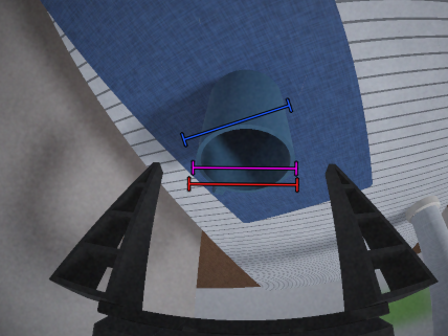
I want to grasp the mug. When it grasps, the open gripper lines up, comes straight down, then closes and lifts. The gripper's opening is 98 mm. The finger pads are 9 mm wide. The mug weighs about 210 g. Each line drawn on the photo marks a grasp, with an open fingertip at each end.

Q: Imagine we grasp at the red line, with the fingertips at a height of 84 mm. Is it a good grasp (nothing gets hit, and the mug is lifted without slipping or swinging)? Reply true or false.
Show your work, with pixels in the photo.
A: Open fingertips: (189, 183) and (297, 184)
Way in: clear.
The fingers overlap it by 4 mm from their tips.
They only catch its edge, so the first finger pushes it aside.
Answer: false
